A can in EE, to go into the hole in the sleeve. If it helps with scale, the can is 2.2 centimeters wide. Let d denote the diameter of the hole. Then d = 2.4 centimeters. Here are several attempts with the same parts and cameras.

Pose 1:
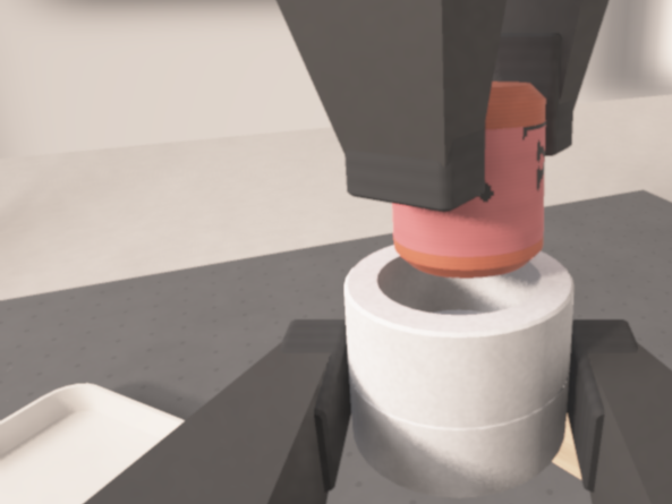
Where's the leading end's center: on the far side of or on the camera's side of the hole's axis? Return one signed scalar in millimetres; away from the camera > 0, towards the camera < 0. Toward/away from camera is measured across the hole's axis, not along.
2.6
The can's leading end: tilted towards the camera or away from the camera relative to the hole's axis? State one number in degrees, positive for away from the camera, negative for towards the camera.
-2.9
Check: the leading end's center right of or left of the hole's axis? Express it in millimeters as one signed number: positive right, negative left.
1.4

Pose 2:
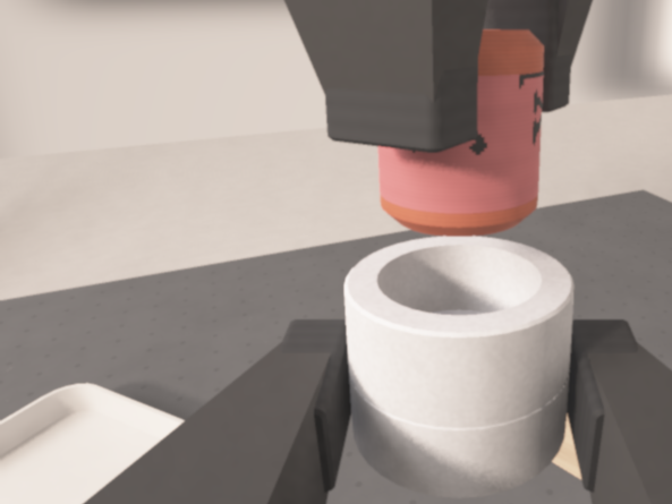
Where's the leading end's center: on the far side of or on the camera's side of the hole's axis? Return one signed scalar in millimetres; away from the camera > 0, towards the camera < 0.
0.0
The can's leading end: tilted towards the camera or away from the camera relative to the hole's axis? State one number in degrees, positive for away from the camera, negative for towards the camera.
0.0
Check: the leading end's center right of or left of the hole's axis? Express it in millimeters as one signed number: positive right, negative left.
0.0
